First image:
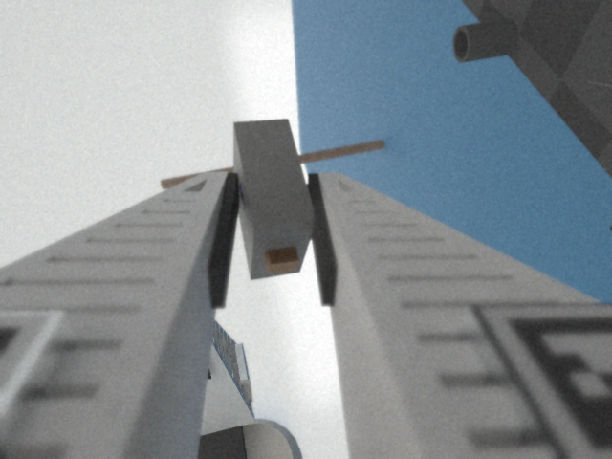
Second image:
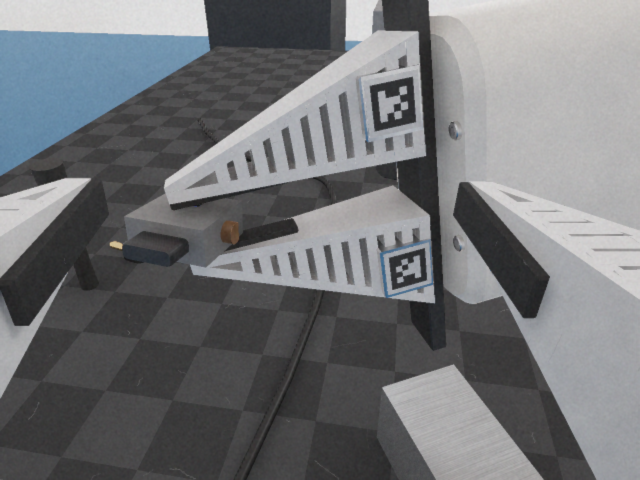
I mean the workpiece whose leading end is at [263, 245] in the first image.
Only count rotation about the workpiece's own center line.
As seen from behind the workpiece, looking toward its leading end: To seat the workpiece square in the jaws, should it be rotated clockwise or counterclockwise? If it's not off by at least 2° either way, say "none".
Clockwise
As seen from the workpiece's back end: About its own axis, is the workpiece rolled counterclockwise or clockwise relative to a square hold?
Counterclockwise
